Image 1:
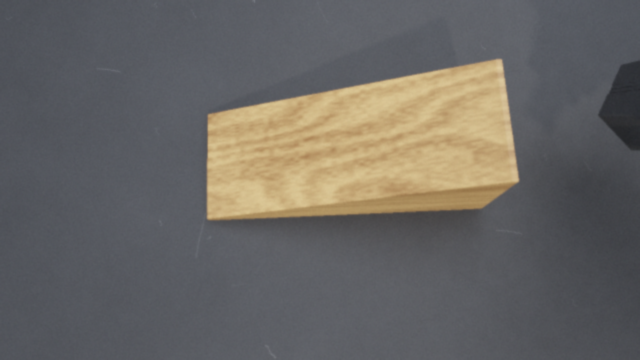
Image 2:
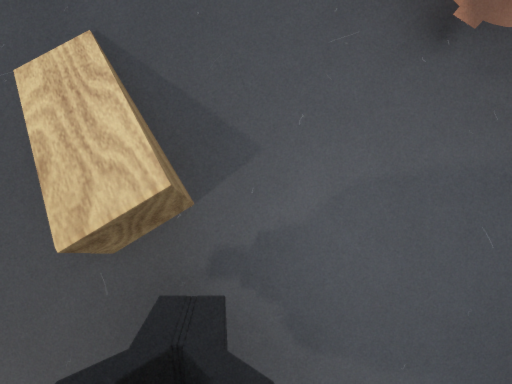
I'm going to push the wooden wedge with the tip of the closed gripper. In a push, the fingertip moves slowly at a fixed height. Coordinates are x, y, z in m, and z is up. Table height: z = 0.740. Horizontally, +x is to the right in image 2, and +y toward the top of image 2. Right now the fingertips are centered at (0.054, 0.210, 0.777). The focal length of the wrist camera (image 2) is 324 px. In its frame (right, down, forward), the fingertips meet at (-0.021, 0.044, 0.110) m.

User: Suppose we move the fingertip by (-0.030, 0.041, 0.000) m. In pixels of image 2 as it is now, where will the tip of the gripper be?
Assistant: (116, 202)

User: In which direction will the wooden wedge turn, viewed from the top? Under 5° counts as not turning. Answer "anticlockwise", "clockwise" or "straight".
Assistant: straight
